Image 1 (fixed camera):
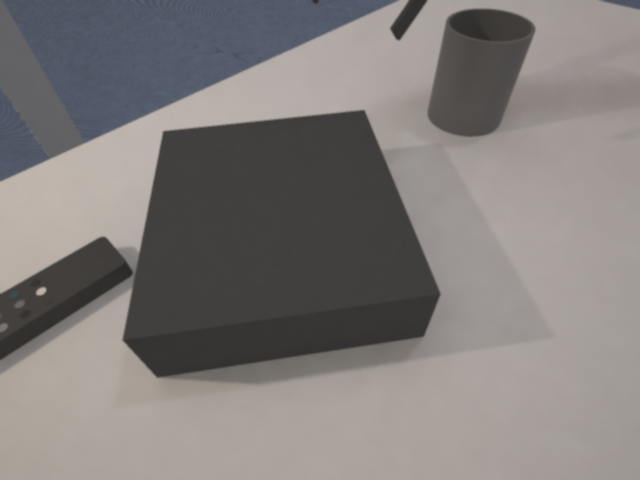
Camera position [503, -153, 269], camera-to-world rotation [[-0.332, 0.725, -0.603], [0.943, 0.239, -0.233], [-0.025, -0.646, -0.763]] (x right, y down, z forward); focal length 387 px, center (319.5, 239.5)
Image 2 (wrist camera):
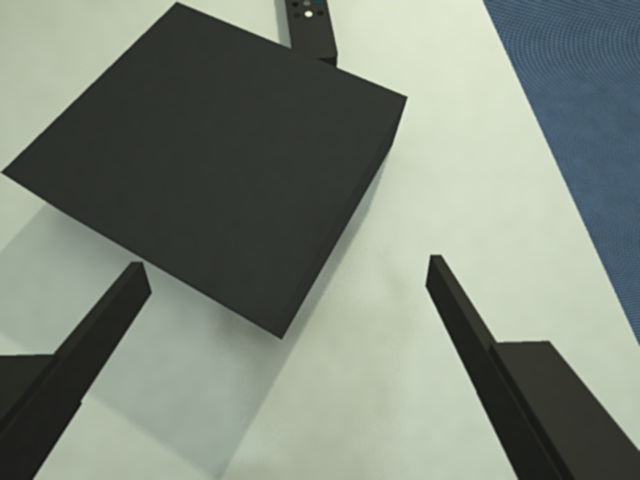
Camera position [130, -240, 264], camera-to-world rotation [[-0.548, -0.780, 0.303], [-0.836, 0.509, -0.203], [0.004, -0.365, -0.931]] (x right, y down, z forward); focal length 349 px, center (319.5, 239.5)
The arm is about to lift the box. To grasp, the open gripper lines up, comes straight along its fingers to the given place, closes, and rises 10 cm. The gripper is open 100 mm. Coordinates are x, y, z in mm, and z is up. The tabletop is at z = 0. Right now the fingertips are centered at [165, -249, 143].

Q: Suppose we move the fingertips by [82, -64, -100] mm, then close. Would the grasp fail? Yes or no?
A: Yes

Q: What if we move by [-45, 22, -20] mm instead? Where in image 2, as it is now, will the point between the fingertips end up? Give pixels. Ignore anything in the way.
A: [304, 419]

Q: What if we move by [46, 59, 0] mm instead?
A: [83, 257]

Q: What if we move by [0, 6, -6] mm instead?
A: [275, 284]

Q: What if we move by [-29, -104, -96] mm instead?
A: [459, 264]

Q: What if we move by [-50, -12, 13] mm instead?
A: [410, 376]

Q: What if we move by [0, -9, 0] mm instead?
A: [309, 260]
